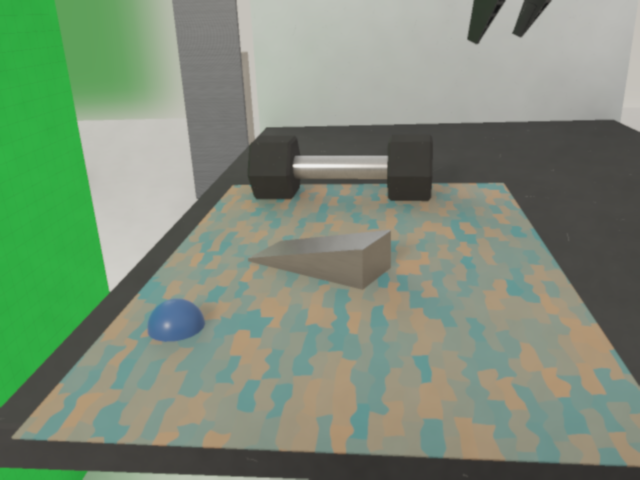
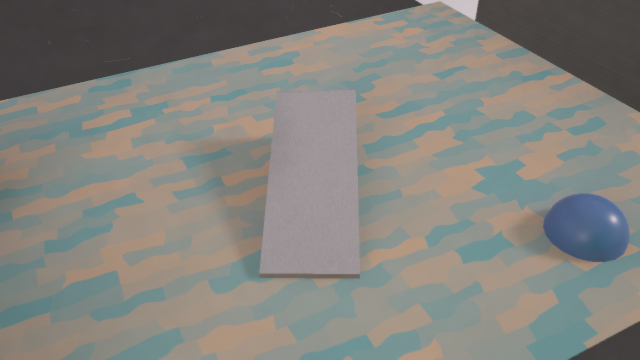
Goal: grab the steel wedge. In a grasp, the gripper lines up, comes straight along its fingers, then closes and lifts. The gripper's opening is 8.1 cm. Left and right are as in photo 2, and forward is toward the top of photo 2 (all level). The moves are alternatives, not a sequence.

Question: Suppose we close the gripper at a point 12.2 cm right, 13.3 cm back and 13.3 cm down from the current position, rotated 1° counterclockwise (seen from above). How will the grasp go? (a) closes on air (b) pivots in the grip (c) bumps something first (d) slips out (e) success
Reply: a

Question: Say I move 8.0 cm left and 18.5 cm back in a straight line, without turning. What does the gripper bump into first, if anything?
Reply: Nothing

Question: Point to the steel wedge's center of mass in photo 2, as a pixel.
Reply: (314, 162)
